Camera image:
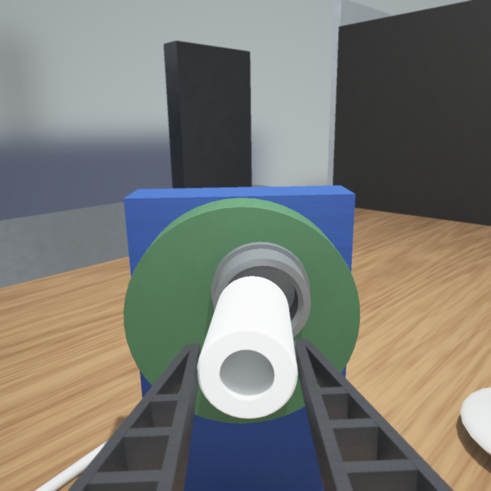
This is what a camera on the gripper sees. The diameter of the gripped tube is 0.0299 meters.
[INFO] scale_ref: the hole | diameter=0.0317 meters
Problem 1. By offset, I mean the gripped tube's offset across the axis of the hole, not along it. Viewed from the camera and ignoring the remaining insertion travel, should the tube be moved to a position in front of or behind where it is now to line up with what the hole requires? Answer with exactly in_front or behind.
behind

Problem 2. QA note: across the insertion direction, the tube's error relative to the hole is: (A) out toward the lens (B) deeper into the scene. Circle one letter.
A

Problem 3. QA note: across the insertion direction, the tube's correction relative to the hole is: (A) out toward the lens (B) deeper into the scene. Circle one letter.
B

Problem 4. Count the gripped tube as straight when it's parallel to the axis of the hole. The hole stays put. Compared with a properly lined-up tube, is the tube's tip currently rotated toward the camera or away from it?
The tip is rotated 4° away from the camera.

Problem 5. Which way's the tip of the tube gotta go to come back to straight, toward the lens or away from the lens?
Toward

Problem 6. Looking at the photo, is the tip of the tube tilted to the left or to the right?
To the right.

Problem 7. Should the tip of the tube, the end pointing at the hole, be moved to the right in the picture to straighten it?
No

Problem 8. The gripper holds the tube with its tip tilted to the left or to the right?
The tip is tilted to the right.

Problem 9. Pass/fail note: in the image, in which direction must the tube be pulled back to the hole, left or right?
Right

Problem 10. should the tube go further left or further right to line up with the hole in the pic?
further right

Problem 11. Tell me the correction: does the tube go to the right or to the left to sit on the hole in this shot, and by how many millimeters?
To the right, 4.3 millimeters
